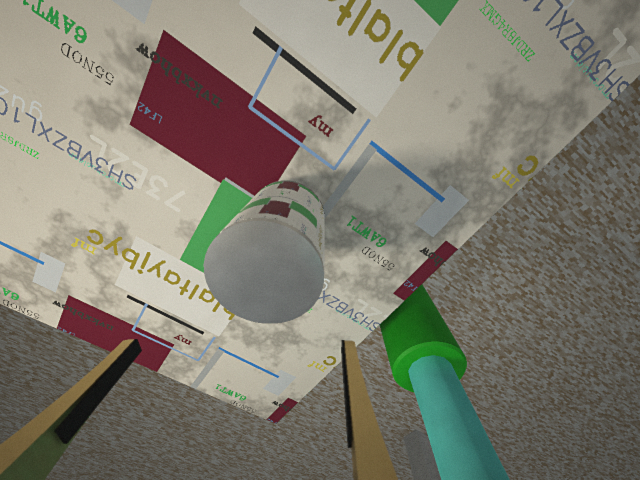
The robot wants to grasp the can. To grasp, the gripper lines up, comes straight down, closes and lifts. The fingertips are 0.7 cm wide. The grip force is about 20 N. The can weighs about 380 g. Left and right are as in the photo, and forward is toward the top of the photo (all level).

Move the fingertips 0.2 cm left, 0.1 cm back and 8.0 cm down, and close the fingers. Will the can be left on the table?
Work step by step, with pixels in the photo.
Open fingertips: [211, 257] and [332, 257]
Their height above the table: 8.4 cm
Way in: clear.
The fingers overlap it by 2.6 cm from their tips.
Width at the pads: 7.3 cm
Once gripped, the pads press on it head-on.
Weight: about 380 g
Center of mass: [278, 240], 0.2 cm horizontally from the middle of where it's gripped
The pads can hold that.
Answer: No.
